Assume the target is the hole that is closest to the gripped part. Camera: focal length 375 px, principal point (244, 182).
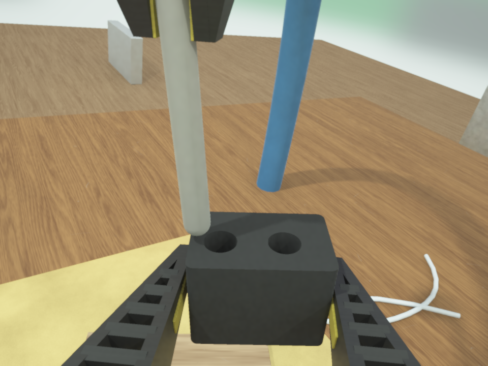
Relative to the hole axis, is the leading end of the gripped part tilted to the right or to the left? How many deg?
Right, 3 degrees
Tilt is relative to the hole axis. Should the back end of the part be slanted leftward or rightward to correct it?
It should be slanted rightward.
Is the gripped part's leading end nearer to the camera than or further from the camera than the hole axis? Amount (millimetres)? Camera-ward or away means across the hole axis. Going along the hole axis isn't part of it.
Further, 1.3 mm
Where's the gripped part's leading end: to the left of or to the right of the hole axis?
Left
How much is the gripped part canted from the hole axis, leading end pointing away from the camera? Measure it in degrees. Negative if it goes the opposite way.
-1
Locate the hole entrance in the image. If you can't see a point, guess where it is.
(220, 241)
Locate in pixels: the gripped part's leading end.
(198, 232)
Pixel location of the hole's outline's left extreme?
(203, 242)
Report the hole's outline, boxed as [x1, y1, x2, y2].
[203, 230, 237, 252]
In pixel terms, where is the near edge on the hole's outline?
(221, 252)
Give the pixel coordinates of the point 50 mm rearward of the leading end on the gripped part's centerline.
(179, 49)
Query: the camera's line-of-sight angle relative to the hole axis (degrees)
50 degrees
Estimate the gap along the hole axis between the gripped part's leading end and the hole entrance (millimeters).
2.4 mm
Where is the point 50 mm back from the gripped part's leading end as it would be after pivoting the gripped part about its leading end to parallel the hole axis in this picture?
(190, 50)
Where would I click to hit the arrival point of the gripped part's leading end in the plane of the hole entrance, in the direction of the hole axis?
(198, 239)
